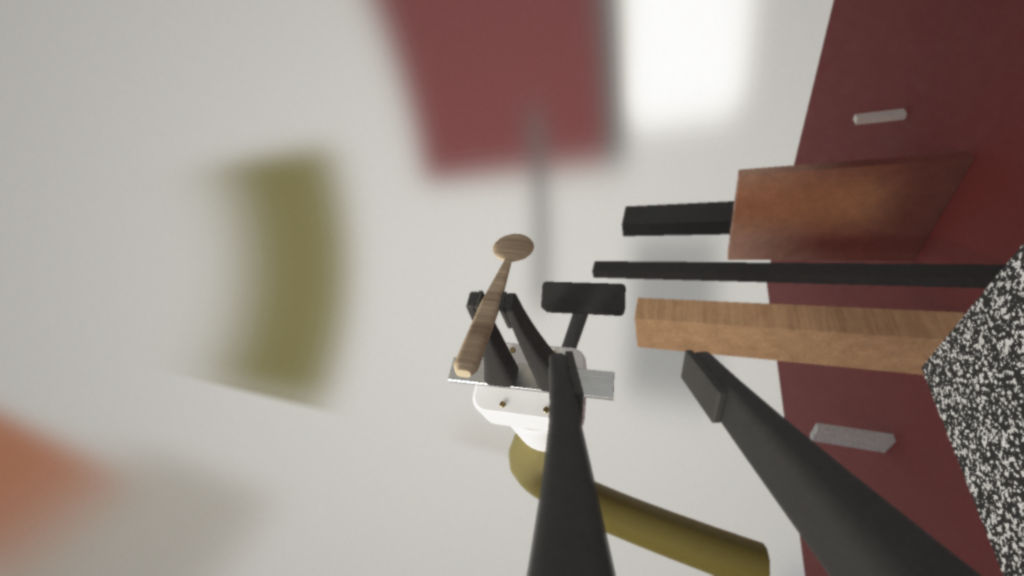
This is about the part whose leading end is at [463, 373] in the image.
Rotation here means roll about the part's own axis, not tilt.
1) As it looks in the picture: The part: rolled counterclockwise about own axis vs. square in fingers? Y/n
no

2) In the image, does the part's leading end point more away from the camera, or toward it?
toward
